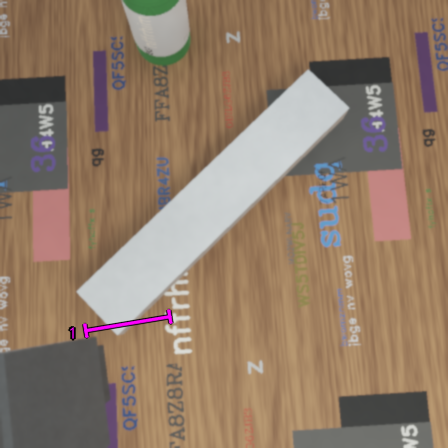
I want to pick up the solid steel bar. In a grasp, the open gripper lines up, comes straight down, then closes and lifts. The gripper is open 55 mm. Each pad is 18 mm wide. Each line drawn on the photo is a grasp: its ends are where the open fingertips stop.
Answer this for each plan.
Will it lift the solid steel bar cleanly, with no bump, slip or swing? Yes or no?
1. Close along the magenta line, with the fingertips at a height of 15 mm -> No
